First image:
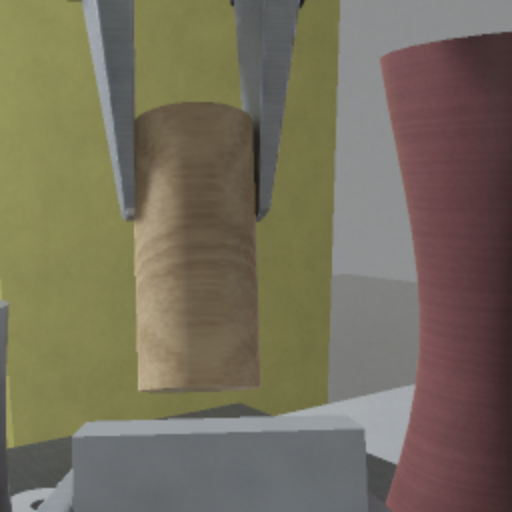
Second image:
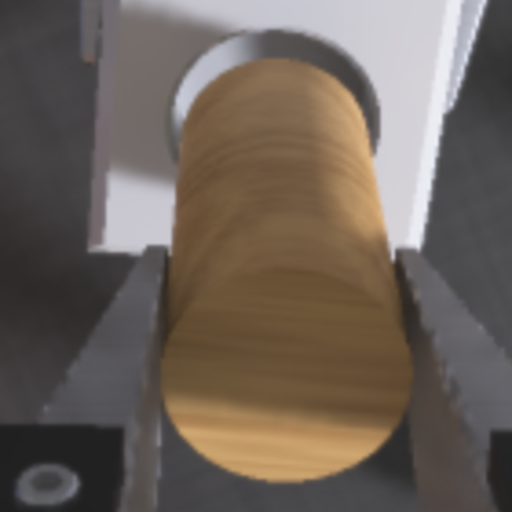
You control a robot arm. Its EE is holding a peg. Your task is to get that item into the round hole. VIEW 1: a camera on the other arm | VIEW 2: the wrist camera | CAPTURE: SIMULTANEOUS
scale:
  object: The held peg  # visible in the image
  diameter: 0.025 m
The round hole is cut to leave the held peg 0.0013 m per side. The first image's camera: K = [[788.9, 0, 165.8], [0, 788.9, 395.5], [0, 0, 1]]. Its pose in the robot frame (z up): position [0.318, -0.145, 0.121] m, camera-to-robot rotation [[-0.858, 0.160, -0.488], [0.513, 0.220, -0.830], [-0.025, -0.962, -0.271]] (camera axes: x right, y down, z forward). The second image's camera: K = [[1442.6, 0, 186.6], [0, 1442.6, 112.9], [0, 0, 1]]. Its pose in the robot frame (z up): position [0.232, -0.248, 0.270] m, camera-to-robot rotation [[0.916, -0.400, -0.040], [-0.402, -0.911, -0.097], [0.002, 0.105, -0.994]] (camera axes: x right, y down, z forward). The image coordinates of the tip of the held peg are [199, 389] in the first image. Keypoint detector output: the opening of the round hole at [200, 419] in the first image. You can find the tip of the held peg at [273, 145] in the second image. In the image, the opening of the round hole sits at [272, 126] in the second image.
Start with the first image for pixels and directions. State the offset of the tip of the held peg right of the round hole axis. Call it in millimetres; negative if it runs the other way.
0.0
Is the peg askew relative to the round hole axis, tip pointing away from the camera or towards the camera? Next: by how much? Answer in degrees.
0 deg
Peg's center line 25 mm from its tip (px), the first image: [196, 268]
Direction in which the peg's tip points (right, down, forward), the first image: [0.03, 1.00, -0.04]
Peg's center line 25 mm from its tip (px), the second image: [278, 234]
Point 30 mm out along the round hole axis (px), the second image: [278, 230]
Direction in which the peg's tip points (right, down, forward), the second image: [0.03, -0.40, 0.91]
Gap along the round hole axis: 6.1 mm
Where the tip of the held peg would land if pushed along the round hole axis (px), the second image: [272, 126]
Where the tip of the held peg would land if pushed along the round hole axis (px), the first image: [200, 419]
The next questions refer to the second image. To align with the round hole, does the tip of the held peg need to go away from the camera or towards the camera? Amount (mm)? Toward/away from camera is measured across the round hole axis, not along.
0.0 mm
